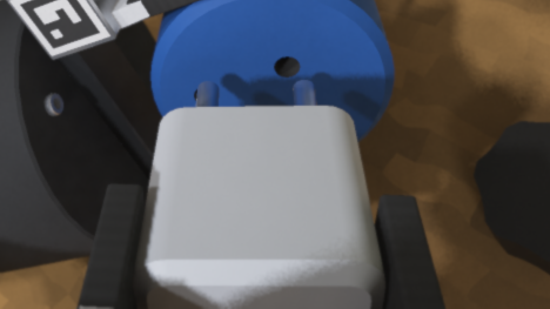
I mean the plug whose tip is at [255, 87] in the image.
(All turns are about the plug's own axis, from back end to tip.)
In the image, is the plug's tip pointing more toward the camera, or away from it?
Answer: Away

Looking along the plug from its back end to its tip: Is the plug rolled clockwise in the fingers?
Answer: No

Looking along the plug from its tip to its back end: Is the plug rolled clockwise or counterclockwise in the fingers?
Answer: Clockwise
